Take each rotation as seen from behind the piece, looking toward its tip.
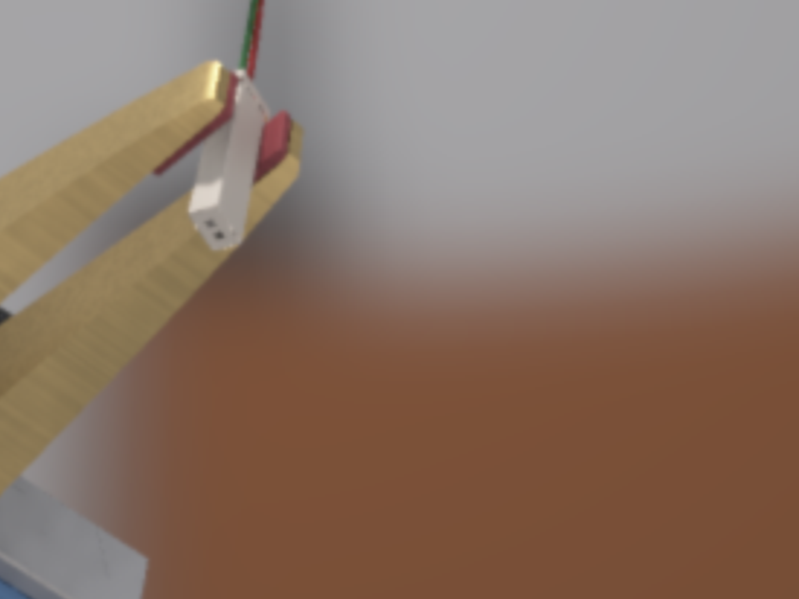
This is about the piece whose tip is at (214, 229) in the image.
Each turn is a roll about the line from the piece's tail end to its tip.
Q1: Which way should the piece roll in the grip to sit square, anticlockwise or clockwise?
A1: clockwise
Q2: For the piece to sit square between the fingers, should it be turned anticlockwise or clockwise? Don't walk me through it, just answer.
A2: clockwise
